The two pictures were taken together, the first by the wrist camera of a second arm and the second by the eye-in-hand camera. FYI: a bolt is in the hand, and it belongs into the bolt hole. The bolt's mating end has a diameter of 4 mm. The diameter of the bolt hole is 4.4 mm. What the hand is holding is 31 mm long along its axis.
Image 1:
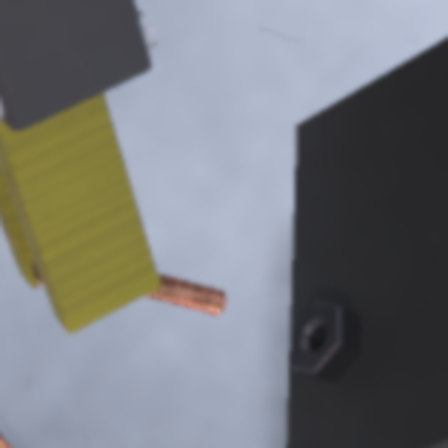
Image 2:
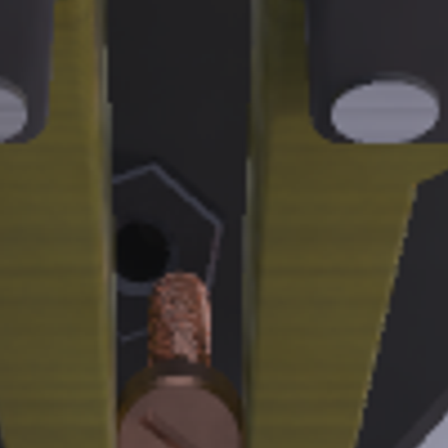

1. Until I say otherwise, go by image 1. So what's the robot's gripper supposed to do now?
Swing the bolt's tail end 8 degrees up in the image and 4 degrees away from the camera, pivoting on its tip. Shift the bolt 1.2 mm up in the image and 5.2 mm away from the camera. Then push it straight in.
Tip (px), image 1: (219, 302)
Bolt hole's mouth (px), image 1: (313, 336)
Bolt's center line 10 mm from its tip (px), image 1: (166, 288)
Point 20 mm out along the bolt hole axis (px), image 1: (217, 292)
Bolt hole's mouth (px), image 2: (138, 254)
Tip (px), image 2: (179, 300)
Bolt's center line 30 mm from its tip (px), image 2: (179, 440)
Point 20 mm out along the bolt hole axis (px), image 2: (102, 295)
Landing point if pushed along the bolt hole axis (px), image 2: (211, 253)
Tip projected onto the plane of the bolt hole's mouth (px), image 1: (328, 351)
